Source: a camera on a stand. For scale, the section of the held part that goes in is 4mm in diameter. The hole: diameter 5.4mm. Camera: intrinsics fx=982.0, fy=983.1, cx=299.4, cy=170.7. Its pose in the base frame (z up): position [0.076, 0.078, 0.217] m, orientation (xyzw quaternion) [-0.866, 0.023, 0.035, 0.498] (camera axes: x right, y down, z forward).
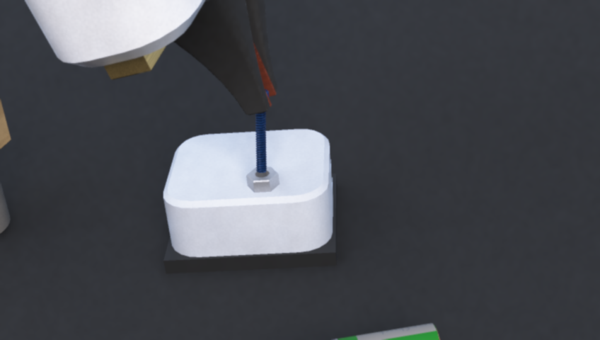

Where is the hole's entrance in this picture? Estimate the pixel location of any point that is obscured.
[262, 173]
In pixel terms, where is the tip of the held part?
[261, 171]
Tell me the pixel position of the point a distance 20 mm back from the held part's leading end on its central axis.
[260, 119]
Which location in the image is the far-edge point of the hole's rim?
[261, 170]
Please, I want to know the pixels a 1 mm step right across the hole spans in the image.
2.7
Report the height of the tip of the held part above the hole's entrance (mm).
2 mm
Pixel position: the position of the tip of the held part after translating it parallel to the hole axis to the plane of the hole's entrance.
[261, 174]
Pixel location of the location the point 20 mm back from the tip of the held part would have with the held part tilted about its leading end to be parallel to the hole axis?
[255, 123]
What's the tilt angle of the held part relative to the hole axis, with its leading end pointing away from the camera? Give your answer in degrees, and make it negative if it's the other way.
-9
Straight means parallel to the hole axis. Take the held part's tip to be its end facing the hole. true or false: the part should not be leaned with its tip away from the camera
false
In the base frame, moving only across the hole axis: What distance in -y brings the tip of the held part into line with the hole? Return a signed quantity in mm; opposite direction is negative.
-1
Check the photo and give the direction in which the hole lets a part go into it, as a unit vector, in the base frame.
[0.00, 0.00, -1.00]
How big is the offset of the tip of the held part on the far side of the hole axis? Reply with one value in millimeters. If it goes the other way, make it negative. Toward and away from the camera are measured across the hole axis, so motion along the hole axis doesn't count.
-1
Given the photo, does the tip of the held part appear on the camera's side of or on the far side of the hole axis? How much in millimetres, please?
camera's side, 1 mm
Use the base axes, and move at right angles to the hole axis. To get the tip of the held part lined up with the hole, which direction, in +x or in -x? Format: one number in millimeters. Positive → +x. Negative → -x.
0
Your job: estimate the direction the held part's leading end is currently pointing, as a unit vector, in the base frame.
[-0.08, -0.16, -0.98]
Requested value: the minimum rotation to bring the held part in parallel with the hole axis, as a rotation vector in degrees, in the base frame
[9, -5, 0]
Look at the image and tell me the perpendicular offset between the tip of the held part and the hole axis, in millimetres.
1 mm
